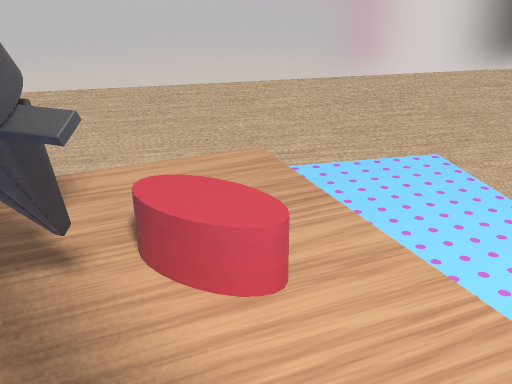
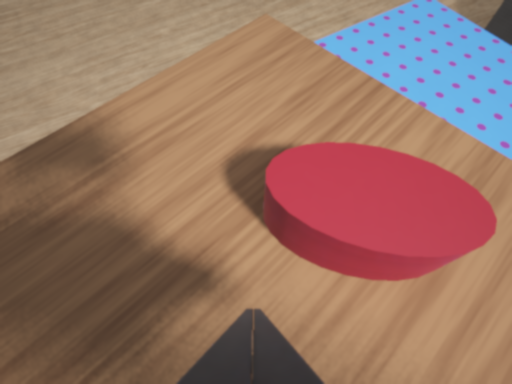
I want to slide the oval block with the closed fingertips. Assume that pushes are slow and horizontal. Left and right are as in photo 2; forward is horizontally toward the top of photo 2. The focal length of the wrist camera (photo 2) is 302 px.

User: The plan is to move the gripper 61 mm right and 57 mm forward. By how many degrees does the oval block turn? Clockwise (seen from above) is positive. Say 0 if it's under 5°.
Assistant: 0

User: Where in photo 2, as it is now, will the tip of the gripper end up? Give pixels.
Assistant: [375, 197]
